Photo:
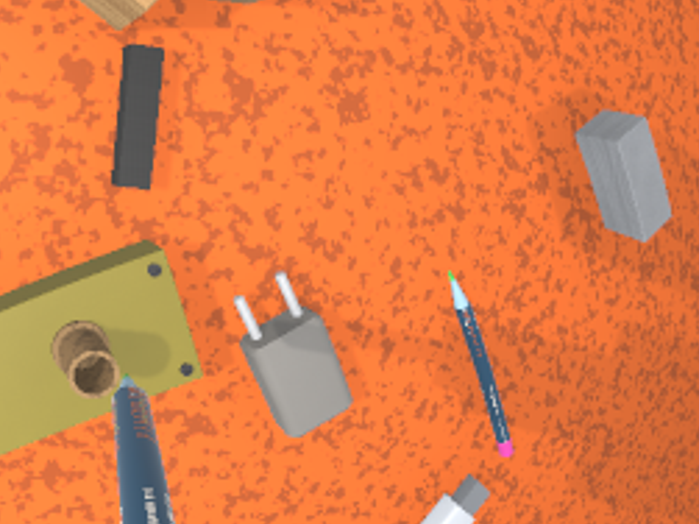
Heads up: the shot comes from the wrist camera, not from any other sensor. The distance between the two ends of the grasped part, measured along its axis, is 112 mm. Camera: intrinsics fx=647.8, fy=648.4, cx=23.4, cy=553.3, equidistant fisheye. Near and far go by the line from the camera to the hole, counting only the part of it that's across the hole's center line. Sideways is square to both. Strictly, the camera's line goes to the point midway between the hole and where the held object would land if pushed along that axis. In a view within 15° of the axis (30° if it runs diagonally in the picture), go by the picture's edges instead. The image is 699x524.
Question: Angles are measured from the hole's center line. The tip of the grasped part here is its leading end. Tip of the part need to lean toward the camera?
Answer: Yes
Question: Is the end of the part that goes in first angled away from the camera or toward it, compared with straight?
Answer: away
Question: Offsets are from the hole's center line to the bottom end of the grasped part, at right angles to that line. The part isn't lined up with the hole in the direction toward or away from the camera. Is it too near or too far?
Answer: Too near
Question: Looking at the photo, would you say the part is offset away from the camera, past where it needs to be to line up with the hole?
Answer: No
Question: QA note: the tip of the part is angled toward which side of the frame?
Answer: Right
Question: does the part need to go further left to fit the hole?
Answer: yes
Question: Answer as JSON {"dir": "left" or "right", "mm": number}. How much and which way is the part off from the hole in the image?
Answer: {"dir": "right", "mm": 7.6}
